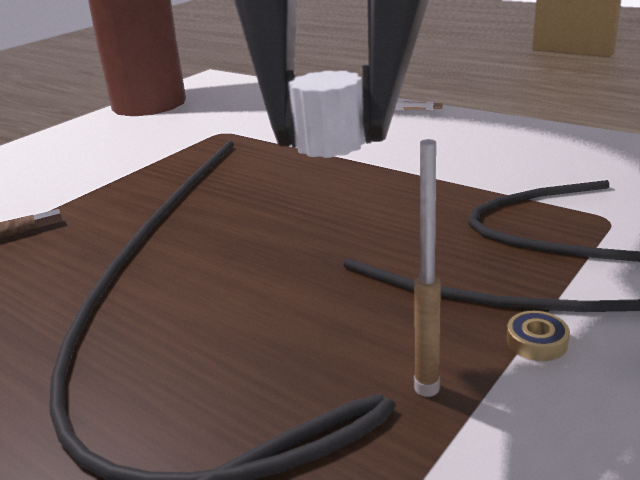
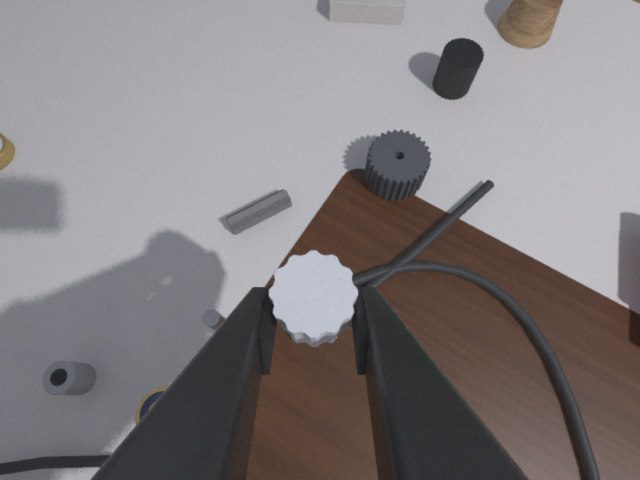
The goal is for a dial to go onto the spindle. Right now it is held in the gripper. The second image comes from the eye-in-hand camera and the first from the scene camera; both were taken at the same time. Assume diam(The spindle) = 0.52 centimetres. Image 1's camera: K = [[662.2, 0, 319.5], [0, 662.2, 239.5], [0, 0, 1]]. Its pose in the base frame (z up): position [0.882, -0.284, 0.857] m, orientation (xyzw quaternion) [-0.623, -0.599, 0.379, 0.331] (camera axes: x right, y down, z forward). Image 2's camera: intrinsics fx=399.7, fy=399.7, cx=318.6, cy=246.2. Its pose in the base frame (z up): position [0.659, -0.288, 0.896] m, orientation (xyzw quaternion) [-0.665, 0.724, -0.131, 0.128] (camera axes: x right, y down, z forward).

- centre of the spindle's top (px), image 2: (210, 317)
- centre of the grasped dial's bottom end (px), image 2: (314, 309)
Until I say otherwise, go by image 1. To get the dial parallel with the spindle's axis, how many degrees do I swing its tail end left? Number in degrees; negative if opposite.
-1
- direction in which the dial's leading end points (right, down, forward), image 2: [0.00, 0.35, 0.94]
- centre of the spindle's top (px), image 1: (428, 142)
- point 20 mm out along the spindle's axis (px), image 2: (189, 302)
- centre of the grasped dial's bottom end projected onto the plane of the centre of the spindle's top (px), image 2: (314, 310)
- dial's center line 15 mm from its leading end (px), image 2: (313, 297)
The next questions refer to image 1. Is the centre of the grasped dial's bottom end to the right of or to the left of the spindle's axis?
left
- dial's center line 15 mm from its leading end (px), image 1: (326, 98)
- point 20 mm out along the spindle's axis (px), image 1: (428, 80)
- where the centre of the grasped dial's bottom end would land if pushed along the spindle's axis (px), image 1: (330, 148)
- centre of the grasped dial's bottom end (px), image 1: (330, 144)
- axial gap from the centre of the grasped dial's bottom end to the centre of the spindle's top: 1 mm
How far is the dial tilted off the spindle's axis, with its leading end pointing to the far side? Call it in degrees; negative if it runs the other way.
-1
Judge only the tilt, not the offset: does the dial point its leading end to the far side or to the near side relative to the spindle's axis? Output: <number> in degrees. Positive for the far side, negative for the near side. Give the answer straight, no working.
-1
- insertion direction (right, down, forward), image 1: [0.08, 0.87, 0.49]
